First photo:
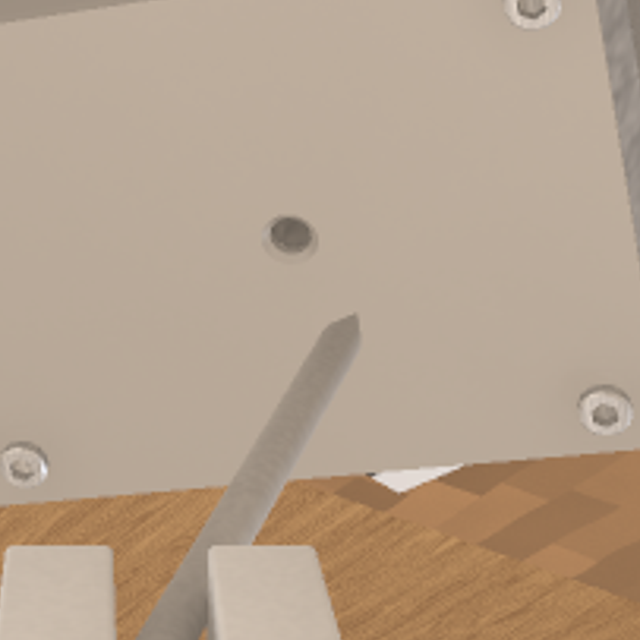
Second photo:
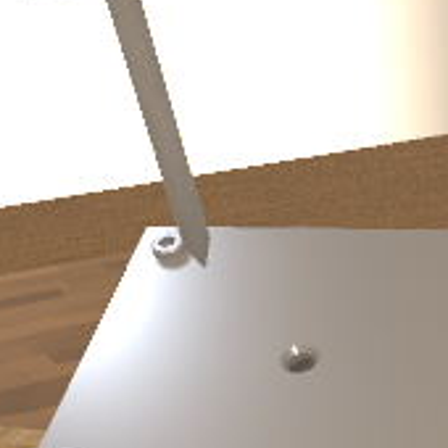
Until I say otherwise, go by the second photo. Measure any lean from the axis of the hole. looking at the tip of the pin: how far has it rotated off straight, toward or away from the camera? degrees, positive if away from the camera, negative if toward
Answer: +12°

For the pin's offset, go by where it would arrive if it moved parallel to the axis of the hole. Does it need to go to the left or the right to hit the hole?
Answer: right

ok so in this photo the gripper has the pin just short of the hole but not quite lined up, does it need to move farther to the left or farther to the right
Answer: farther to the right
